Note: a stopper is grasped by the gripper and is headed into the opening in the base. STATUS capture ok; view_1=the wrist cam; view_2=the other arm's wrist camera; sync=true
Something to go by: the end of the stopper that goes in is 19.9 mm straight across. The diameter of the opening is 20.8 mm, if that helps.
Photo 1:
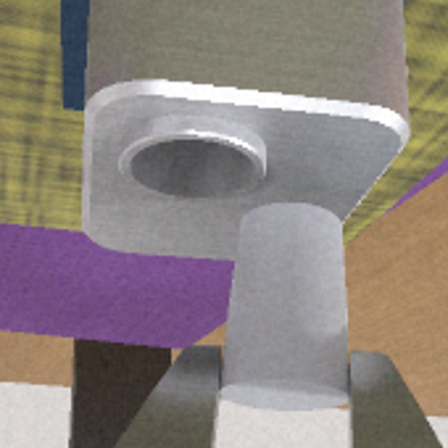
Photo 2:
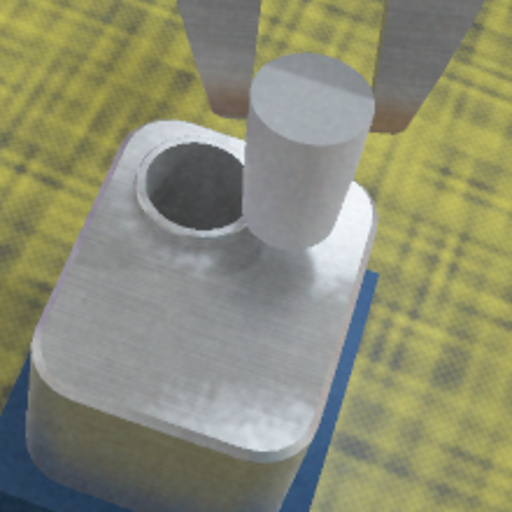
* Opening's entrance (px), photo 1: (192, 170)
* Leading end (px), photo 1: (291, 225)
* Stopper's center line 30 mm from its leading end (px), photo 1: (284, 393)
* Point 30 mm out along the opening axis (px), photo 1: (190, 345)
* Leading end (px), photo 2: (289, 211)
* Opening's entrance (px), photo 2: (199, 185)
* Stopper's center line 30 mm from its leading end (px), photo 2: (312, 99)
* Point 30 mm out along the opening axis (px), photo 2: (222, 82)
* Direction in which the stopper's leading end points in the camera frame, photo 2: [-0.04, 0.66, 0.75]
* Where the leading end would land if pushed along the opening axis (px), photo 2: (283, 232)
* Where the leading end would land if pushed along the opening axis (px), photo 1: (290, 191)
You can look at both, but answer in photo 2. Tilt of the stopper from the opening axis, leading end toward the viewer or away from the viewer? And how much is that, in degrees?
Toward, 2°
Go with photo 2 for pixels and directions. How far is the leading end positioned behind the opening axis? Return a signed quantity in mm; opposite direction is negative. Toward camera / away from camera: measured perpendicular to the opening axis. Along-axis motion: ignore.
-5.6
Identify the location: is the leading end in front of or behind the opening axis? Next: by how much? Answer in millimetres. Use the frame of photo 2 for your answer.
In front, 5.6 mm
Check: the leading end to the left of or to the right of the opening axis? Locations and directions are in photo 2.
Right
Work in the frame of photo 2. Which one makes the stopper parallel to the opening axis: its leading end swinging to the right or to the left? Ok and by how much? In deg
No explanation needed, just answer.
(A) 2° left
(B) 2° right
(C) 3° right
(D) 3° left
D
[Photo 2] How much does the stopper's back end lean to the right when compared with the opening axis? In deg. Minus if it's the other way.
-3
